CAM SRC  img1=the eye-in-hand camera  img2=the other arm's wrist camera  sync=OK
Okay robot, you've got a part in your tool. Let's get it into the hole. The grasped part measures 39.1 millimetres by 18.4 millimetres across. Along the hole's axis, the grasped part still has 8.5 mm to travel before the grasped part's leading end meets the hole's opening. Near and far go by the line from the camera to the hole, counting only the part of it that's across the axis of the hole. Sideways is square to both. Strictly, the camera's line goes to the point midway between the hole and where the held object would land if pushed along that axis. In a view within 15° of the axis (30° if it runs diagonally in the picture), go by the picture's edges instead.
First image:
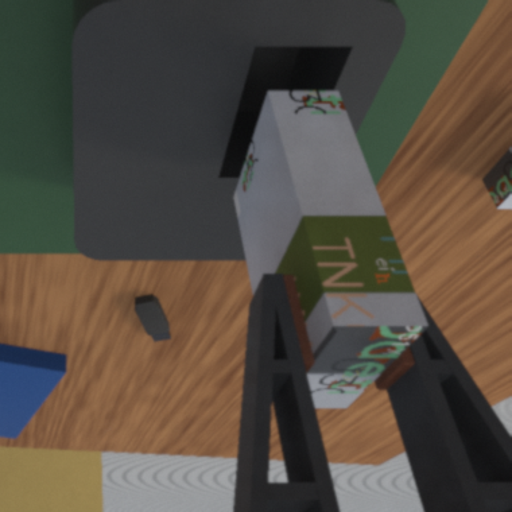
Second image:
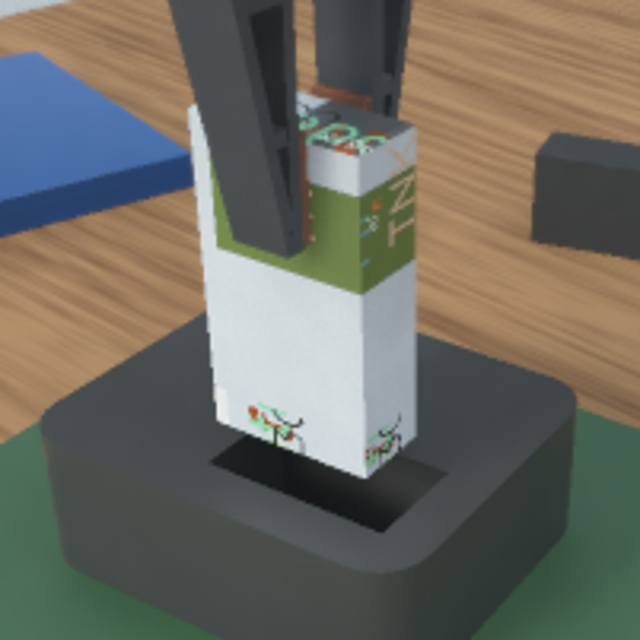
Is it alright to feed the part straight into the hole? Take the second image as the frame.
Yes. It's lined up and straight, so push it straight in.
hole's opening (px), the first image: [277, 119]
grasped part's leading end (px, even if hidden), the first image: [280, 147]
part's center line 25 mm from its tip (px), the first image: [297, 211]
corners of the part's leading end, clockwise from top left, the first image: [269, 91], [333, 91], [288, 193], [236, 193]
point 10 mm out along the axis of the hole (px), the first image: [284, 142]
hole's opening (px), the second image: [328, 467]
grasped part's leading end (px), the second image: [316, 431]
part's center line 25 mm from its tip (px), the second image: [311, 333]
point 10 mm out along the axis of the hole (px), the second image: [326, 430]
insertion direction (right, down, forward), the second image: [-0.05, 0.84, 0.54]
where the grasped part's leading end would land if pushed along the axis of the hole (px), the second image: [317, 463]
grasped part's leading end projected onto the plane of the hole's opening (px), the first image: [274, 127]
